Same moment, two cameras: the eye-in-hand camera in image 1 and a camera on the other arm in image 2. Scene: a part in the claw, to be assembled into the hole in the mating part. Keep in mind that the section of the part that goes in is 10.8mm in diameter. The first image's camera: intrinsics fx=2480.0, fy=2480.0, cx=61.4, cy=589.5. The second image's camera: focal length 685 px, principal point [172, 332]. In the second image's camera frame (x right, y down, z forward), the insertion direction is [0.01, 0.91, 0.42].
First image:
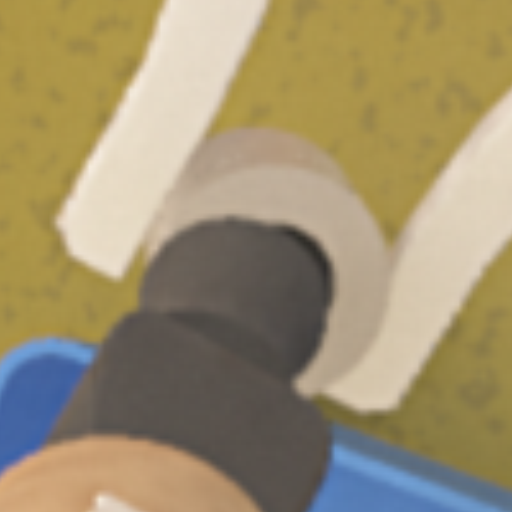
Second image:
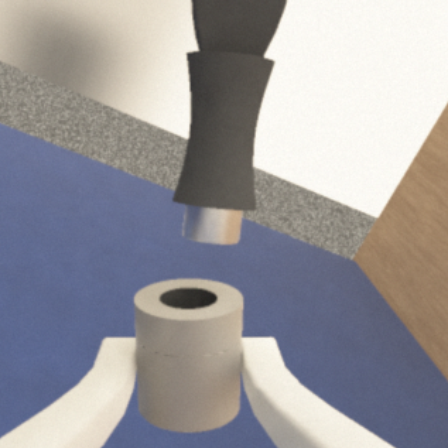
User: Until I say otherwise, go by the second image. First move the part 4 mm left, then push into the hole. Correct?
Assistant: No. Tilt the part's tail end 5.9 degrees left and 9.5 degrees closer to the camera, pivoting on its tip. Then make that move, and guide it straight in.
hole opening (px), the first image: [271, 286]
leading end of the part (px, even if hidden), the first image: [241, 287]
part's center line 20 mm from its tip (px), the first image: [212, 361]
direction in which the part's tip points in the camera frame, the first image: [0.18, -0.40, 0.90]
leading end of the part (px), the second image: [210, 239]
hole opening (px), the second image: [188, 298]
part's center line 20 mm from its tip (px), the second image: [222, 129]
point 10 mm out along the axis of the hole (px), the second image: [188, 249]
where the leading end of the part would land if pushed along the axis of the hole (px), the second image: [209, 298]
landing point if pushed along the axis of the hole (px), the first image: [232, 260]
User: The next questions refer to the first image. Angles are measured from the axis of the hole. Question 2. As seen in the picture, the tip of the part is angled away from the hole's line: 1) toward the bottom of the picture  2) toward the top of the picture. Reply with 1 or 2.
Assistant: 2
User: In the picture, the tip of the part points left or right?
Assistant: right
